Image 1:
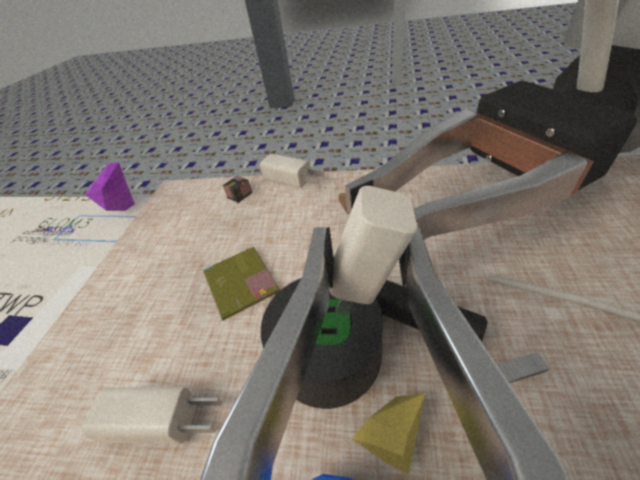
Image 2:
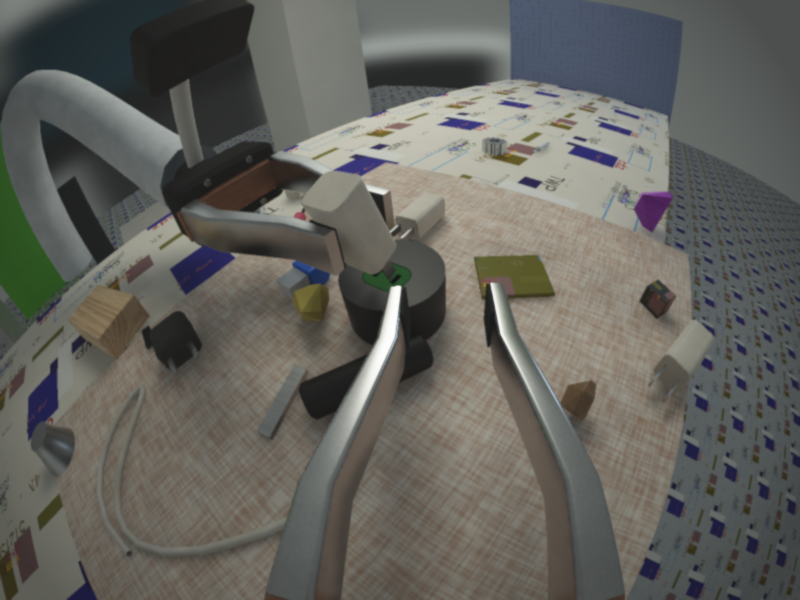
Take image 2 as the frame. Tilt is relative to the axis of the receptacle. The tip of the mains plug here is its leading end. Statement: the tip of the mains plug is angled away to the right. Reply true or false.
true
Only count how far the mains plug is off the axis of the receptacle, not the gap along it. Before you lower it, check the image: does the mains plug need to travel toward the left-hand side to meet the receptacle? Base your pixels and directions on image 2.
No
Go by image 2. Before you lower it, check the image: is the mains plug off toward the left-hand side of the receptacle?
Yes
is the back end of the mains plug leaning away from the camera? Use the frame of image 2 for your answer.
no
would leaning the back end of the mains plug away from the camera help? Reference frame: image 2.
yes
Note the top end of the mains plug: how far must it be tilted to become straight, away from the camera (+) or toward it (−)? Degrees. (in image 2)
14°
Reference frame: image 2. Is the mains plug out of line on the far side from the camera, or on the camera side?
On the camera side, 7.8 mm.
